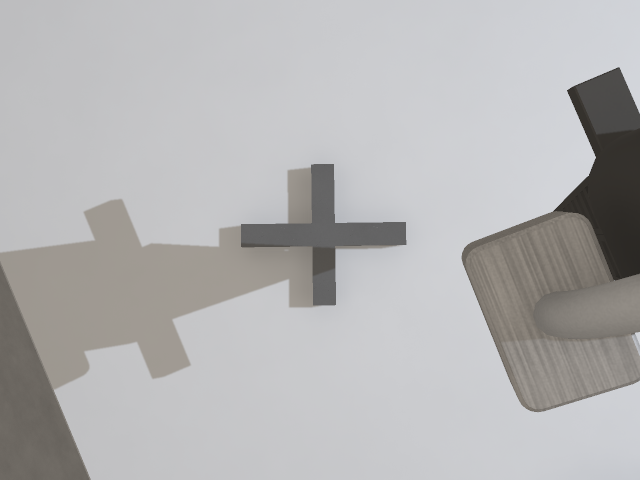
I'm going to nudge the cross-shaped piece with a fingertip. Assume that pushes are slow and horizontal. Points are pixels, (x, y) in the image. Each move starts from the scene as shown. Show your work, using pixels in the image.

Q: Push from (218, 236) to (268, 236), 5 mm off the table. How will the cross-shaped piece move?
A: Center of mass: (323, 234)
The line of the push goes through the center of mass.
That leaves almost no lever to turn it.
Answer: It slides along with almost no turn.

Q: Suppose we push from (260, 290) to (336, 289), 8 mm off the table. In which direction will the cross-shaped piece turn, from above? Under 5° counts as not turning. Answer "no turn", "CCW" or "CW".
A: Center of mass: (323, 234)
Looking along the push, its line passes 37 mm right of the center of mass.
Pushing on the right turns it counterclockwise.
Answer: CCW
